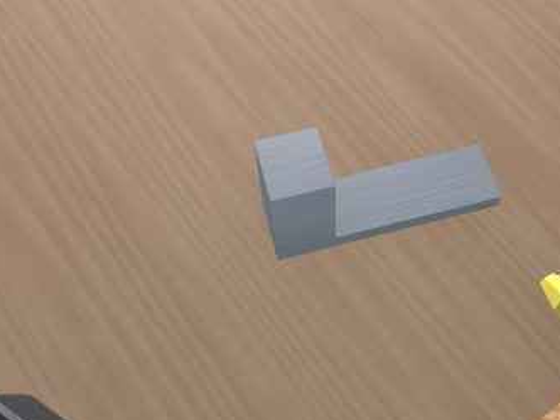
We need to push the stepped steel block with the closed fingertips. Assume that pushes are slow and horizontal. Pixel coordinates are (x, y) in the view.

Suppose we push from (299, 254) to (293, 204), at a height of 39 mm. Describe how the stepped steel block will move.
It slides, and turns clockwise by about 15° (seen from above).
